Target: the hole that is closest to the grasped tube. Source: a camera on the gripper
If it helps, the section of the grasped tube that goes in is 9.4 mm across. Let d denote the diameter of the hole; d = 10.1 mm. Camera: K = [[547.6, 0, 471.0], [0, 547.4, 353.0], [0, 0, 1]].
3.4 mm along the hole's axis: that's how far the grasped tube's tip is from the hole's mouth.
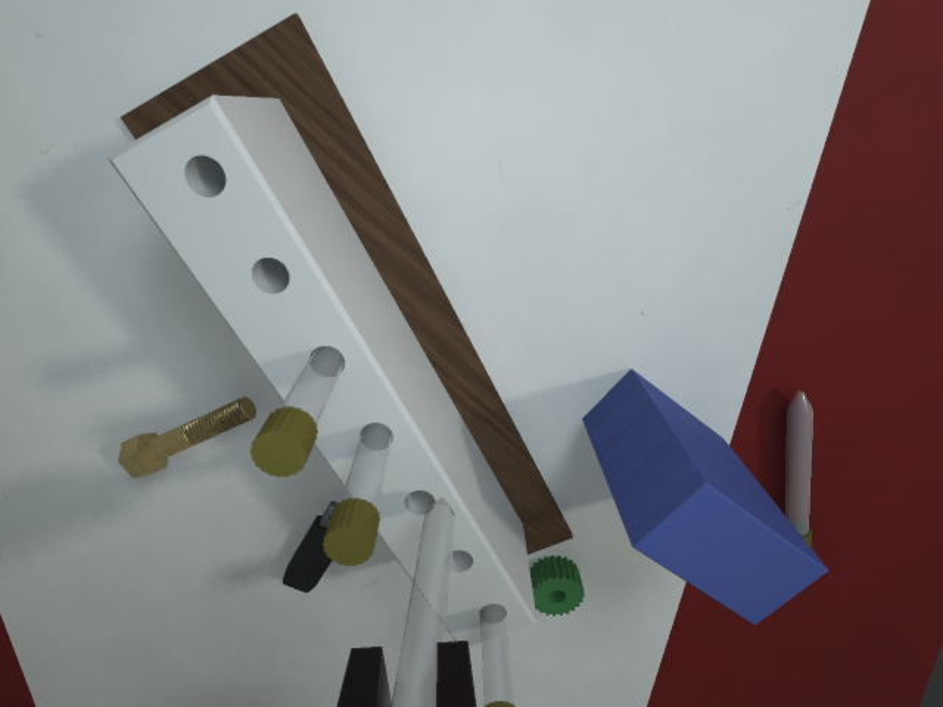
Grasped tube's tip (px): [442, 500]
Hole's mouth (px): [420, 502]
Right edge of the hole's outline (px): [435, 503]
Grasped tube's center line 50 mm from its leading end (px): [424, 630]
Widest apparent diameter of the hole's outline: 31 px
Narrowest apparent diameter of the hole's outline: 24 px
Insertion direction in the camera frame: [-0.02, -0.41, 0.91]
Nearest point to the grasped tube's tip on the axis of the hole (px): [419, 509]
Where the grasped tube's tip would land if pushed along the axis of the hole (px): [442, 493]
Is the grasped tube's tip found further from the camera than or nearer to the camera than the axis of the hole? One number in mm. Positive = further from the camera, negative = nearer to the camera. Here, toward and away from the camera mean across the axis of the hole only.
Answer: -4
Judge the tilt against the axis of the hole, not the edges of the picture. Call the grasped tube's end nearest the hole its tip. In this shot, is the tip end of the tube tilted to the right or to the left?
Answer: It's tilted to the right.
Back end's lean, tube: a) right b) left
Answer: b
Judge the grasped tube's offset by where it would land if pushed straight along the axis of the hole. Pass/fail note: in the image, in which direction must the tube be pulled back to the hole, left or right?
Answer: Left
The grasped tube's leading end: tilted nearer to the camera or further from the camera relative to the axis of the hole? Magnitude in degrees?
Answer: Further, 3°
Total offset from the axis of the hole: 8 mm
